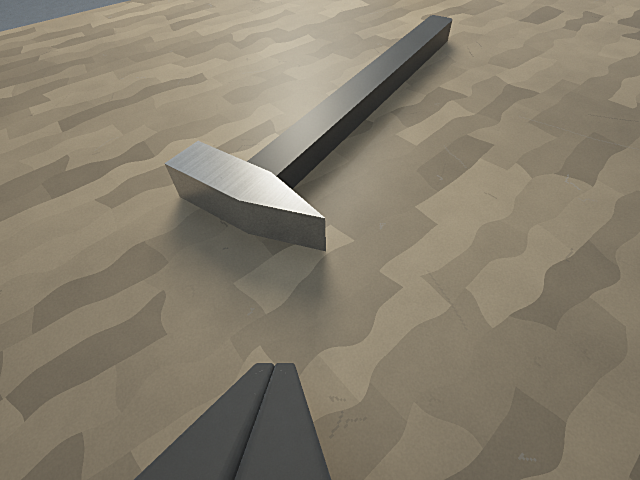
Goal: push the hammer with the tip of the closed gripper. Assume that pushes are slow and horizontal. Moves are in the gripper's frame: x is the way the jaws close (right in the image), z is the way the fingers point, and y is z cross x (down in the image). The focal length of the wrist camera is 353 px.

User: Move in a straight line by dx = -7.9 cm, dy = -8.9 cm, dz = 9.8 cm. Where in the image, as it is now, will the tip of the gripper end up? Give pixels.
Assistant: [156, 136]

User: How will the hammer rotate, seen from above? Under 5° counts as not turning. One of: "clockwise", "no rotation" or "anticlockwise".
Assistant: clockwise
